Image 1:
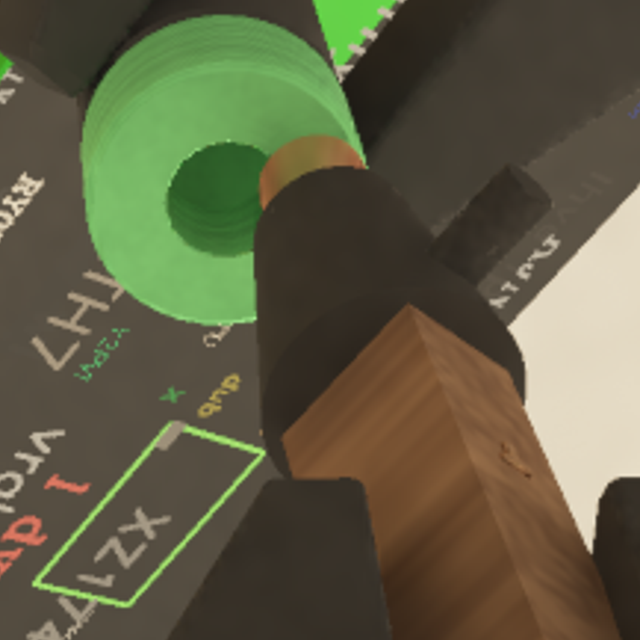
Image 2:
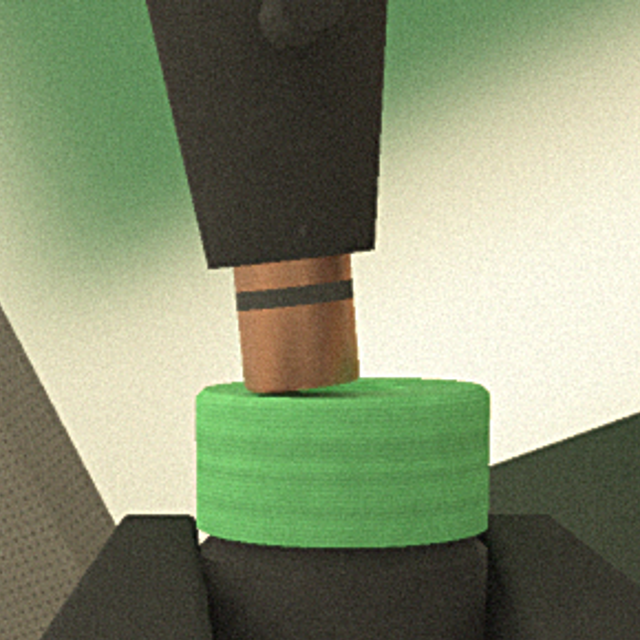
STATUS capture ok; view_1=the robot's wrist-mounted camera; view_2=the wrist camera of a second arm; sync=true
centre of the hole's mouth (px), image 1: (227, 200)
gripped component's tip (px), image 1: (311, 181)
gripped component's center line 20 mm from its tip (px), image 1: (391, 397)
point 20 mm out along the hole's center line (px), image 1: (265, 391)
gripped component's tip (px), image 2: (302, 385)
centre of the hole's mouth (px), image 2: (341, 386)
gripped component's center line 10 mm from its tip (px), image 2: (283, 169)
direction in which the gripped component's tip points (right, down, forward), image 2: [0.11, 0.98, 0.18]
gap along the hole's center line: 0.4 mm
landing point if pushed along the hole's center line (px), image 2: (302, 393)
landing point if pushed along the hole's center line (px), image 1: (310, 178)
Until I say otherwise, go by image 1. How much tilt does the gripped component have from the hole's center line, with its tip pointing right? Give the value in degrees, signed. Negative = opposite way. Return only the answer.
-3
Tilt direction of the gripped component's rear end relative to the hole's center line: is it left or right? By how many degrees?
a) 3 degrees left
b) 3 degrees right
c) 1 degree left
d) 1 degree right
b
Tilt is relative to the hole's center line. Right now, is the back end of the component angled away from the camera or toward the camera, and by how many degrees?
Away from the camera, 5 degrees
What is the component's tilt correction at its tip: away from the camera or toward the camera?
The tip needs 5° away from the camera.
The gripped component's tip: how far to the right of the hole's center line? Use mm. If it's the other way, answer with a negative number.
4.3
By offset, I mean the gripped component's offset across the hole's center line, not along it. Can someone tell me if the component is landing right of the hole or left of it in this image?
It's landing right of it.
